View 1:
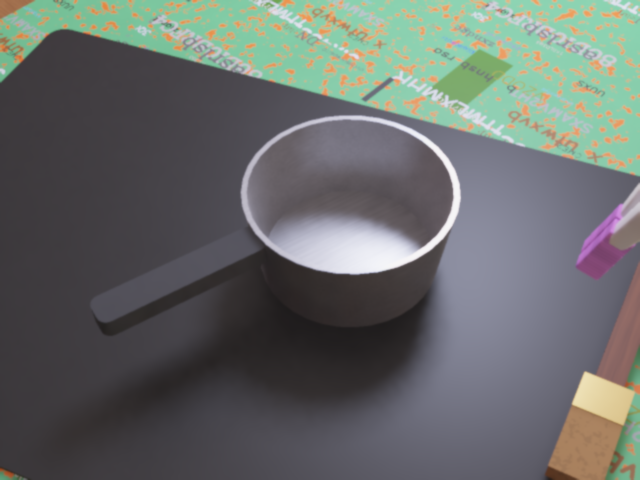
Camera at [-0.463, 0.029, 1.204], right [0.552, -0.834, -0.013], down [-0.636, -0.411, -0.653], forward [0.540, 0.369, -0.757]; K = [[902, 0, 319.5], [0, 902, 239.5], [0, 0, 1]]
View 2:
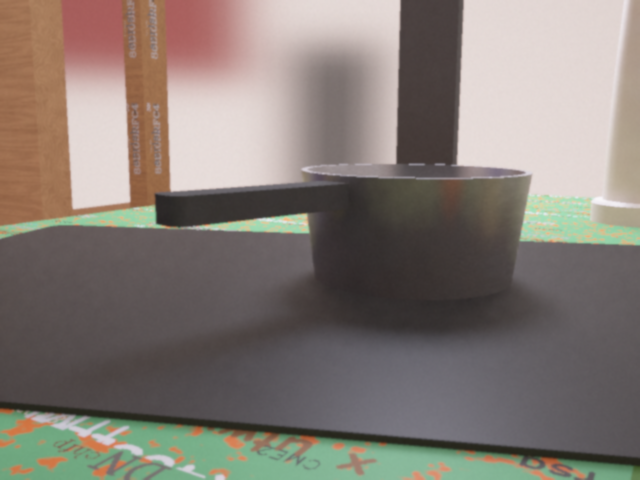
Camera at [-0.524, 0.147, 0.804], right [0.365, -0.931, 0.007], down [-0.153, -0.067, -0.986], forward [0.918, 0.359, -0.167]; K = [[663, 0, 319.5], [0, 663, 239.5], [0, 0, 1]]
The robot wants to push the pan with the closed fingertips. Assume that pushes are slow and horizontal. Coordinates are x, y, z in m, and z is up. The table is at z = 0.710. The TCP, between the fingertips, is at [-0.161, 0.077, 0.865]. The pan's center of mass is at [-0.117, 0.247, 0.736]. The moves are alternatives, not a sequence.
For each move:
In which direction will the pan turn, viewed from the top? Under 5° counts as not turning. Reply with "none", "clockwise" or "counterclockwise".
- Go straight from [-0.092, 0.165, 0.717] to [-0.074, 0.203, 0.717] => counterclockwise
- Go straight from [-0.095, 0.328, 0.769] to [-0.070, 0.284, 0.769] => clockwise
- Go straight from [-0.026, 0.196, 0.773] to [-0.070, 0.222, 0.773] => none
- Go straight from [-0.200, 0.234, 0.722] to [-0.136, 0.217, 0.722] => counterclockwise
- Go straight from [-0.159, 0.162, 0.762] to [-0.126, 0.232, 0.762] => none
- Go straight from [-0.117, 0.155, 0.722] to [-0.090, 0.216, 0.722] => counterclockwise
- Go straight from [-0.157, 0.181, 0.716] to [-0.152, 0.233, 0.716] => clockwise
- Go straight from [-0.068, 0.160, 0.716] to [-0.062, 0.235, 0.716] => counterclockwise
